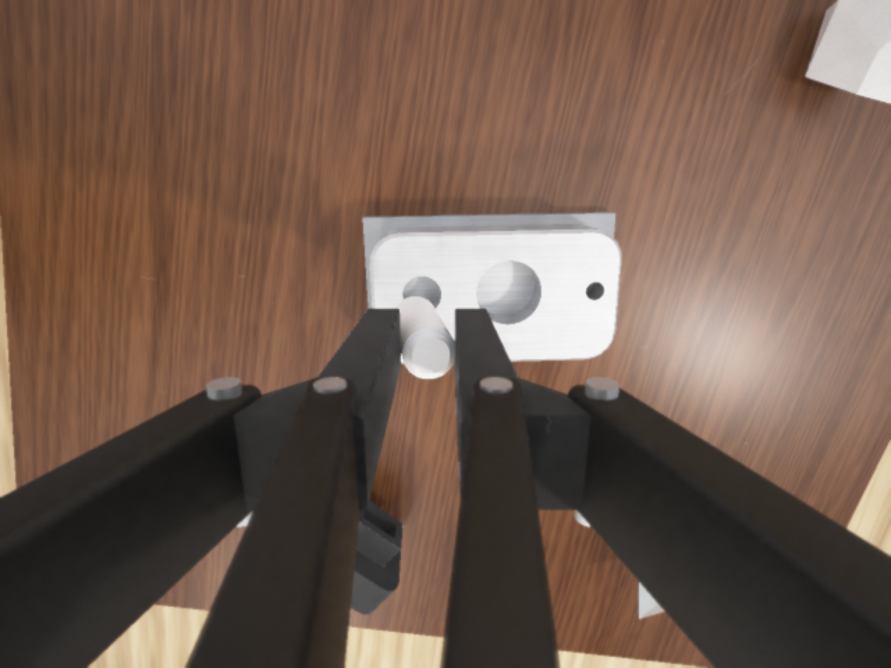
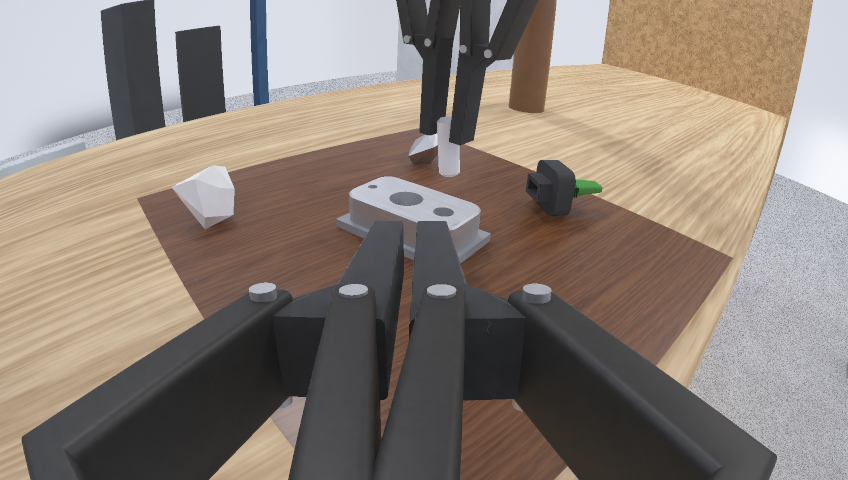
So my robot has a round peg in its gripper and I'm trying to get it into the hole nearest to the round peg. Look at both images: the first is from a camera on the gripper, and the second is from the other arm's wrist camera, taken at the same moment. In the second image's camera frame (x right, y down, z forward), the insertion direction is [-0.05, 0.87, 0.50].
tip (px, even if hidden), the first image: (414, 316)
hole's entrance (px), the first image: (422, 295)
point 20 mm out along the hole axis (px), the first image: (421, 310)
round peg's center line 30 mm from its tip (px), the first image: (427, 348)
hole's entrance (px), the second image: (443, 211)
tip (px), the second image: (449, 174)
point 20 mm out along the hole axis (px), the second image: (445, 182)
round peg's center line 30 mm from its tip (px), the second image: (447, 126)
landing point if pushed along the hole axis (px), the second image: (446, 212)
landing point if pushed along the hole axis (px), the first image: (415, 296)
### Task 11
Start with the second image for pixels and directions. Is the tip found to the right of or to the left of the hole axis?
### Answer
right
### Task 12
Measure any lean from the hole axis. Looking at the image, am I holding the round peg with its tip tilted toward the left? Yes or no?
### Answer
No
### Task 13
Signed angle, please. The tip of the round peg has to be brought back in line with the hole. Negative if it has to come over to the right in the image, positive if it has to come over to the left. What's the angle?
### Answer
6°
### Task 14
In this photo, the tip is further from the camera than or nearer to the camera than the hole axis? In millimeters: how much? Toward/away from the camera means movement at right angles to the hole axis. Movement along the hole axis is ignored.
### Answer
nearer, 1 mm
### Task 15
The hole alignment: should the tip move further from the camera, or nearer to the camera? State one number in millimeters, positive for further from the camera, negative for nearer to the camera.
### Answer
1
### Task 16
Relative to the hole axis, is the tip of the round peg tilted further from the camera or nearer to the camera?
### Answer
nearer
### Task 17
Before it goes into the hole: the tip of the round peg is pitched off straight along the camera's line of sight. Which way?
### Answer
Toward the lens
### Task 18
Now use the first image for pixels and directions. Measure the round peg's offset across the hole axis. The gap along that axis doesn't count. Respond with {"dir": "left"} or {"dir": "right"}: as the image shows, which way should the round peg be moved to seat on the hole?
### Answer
{"dir": "right"}
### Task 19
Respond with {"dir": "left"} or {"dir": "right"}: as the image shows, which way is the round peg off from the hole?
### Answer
{"dir": "left"}
